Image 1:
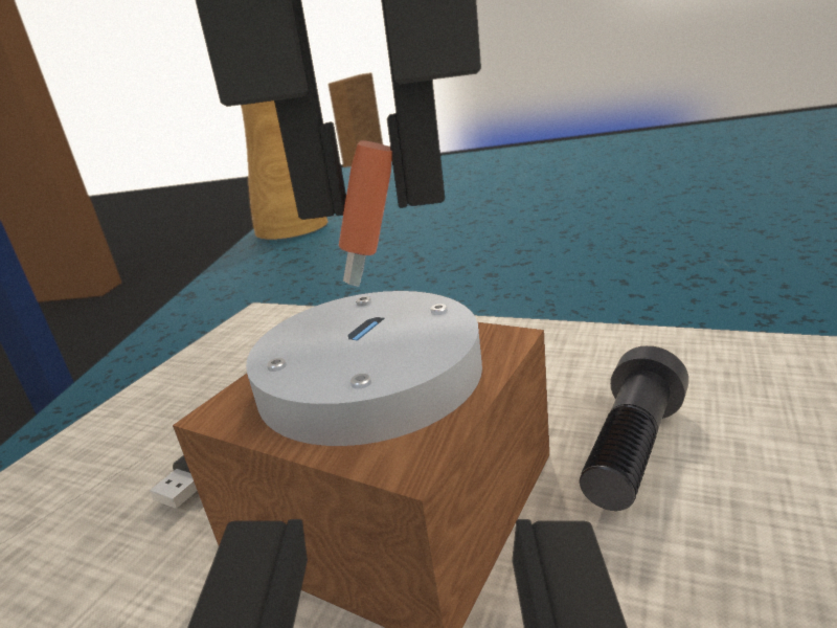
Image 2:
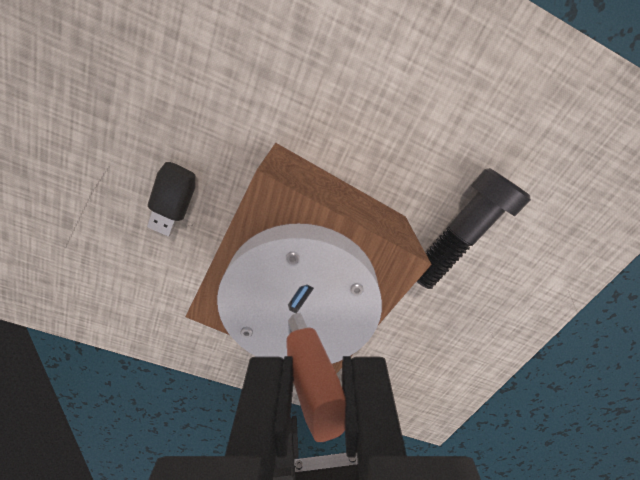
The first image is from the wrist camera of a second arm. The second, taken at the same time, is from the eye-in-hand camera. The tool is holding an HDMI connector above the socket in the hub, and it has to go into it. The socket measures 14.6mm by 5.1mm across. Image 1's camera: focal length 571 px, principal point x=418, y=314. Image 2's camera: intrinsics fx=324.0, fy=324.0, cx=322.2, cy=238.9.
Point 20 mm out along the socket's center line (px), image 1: x=352, y=263
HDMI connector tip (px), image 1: x=353, y=276
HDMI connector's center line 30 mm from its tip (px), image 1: x=372, y=167
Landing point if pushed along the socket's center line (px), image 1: x=363, y=329
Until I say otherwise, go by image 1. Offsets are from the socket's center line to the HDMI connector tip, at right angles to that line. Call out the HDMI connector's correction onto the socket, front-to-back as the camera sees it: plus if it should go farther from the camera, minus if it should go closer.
+1 mm
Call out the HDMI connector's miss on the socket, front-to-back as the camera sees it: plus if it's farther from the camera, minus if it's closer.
-1 mm
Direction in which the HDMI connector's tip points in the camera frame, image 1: [-0.20, 0.91, 0.36]
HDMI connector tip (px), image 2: x=294, y=330
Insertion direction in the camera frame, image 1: [0.13, 0.90, 0.42]
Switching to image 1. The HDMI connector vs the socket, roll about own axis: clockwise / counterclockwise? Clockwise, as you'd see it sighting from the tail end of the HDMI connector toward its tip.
Counterclockwise
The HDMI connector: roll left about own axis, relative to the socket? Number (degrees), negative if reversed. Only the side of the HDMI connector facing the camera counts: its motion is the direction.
-30
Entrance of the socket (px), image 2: x=299, y=298
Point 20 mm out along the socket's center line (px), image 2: x=294, y=336
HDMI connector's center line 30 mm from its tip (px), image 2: x=322, y=402
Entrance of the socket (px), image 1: x=364, y=328
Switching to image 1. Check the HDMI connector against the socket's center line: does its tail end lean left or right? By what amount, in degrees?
Right, 20°
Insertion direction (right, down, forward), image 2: [0.01, -0.47, 0.88]
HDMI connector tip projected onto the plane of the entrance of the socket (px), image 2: x=298, y=300
